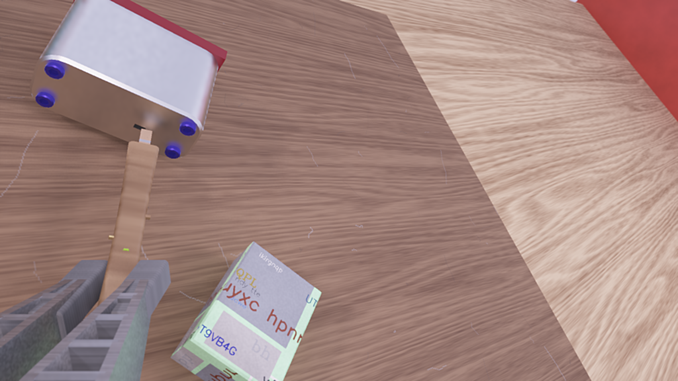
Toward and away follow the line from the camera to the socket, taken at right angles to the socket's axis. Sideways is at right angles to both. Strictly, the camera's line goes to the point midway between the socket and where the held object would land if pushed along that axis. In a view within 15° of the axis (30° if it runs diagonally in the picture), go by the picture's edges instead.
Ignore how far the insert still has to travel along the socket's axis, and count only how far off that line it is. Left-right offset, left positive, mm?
-3 mm
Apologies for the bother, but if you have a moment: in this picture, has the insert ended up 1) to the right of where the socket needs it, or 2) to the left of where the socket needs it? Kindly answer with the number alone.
1
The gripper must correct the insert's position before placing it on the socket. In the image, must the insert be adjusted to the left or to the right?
To the left
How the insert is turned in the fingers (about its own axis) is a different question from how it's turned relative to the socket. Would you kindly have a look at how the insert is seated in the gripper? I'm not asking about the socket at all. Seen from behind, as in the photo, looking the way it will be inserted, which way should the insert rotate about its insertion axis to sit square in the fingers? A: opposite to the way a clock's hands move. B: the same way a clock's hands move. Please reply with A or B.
A
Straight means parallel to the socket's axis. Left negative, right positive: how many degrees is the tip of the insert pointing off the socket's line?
-6°
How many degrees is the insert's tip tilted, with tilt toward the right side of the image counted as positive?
-6°
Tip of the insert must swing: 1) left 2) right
2
